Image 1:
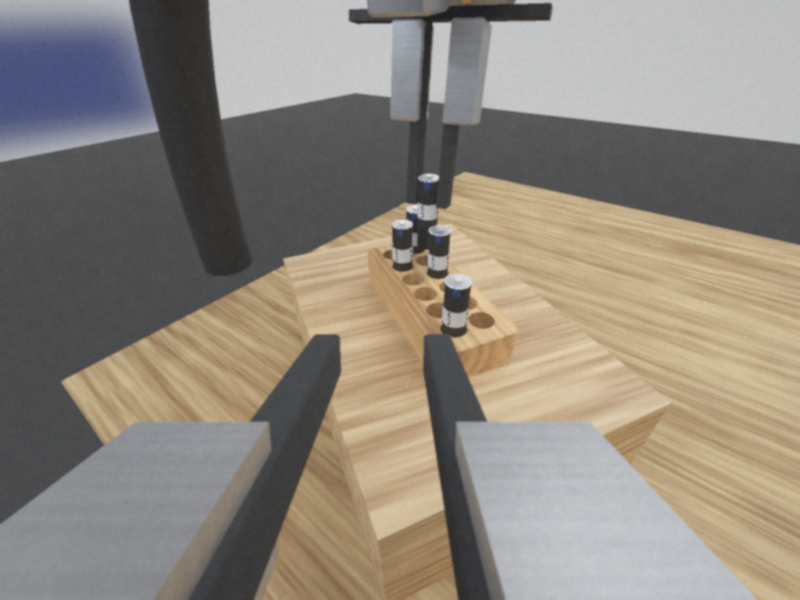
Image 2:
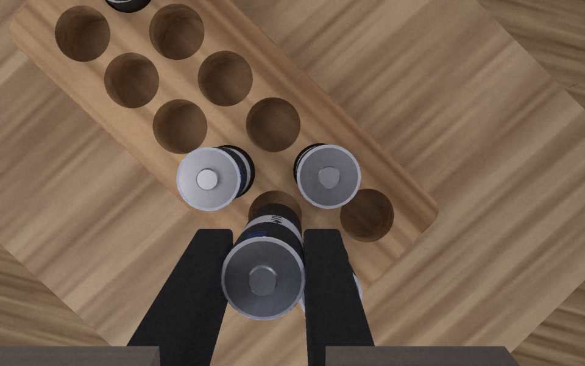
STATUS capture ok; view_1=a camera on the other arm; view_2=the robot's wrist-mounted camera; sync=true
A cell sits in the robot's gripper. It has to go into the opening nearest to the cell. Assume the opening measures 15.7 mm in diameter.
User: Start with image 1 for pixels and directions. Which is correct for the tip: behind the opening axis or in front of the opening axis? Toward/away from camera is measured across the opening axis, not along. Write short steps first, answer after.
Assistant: Tip at (426, 245), opening at (425, 260)
Gap along the axis ≈ 11.9 mm
Pushed straight in, it lands at (426, 259)
Its miss has a component of 1.1 px away from the viewer
Scale that way ≈ 0.69 px/mm
Offset = 1.1 / 0.69 = 1.6 mm
So: Behind
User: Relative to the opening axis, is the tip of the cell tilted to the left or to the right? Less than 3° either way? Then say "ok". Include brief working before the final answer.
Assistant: Tip at (426, 245)
50 mm back along its center line: (429, 177)
If it were straight, that would be at (428, 177)
The difference has a component of 0.4 px to the right
At about 1.54 px/mm, that's 0.4 / 1.54 = 0.3 mm
Its tail end leans asin(0.3 / 50) = 0° that way
So: ok
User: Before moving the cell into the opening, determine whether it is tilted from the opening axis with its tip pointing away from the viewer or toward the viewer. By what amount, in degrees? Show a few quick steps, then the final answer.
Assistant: Tip at (426, 245)
50 mm back along its center line: (429, 177)
If it were straight, that would be at (428, 177)
The difference has a component of 0.1 px away from the viewer
At about 0.52 px/mm, that's 0.1 / 0.52 = 0.2 mm
Its tail end leans asin(0.2 / 50) = 0° that way
So: 0°
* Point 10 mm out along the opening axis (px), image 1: (426, 248)
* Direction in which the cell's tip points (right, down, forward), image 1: [0.01, 0.80, 0.60]
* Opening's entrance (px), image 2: (275, 217)
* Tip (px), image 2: (274, 229)
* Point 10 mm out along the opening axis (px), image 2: (273, 222)
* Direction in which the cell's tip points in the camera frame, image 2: [0.00, -0.07, 1.00]
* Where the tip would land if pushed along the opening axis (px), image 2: (276, 223)
